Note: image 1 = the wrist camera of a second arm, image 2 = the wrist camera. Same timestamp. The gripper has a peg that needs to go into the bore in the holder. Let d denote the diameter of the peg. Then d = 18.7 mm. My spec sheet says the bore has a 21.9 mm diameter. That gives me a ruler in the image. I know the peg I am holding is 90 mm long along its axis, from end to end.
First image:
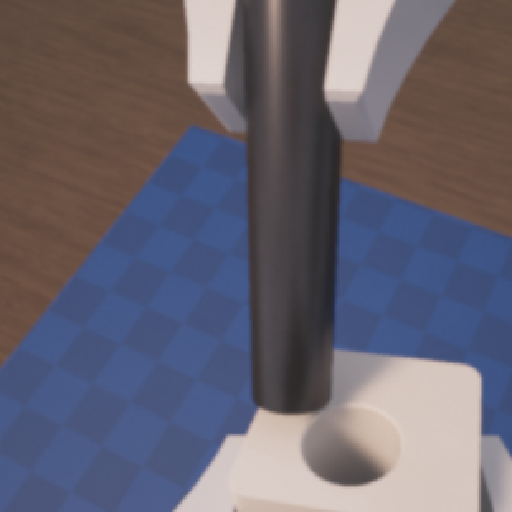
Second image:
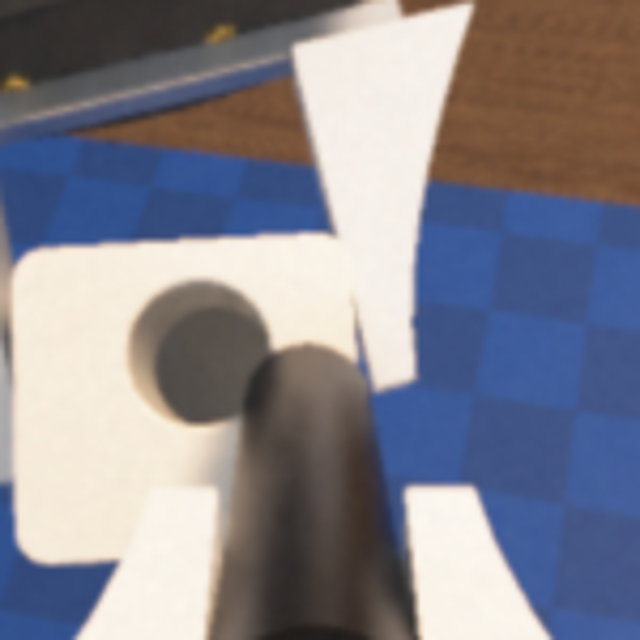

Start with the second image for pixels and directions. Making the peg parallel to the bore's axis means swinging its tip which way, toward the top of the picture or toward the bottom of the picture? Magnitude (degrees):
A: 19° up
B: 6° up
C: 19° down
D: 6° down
C
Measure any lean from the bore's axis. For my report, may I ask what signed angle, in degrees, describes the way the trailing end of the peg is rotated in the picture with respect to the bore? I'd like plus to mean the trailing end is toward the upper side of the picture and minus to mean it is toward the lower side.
-19°
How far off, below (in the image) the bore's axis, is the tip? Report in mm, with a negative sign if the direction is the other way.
+7.6
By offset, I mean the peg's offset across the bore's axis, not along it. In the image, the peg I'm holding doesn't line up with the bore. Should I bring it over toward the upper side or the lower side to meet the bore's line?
upper
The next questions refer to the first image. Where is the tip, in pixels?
[292, 395]
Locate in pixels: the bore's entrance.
[352, 441]
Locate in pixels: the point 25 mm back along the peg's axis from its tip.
[293, 292]
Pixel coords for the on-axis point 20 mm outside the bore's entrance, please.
[349, 377]
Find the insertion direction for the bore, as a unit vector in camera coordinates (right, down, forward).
[0.01, 0.77, 0.63]
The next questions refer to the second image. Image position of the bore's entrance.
[197, 353]
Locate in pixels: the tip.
[307, 403]
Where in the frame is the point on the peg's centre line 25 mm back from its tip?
[308, 461]
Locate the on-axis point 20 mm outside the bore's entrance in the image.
[185, 342]
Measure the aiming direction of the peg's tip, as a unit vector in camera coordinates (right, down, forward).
[0.00, -0.15, 0.99]
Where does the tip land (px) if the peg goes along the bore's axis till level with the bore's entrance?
[307, 404]
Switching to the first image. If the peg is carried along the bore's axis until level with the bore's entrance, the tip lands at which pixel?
[293, 404]
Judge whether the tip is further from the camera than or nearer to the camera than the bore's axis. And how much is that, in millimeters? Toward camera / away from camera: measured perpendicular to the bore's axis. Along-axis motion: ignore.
13.1 mm further
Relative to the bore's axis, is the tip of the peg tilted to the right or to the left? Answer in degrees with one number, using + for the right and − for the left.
-6
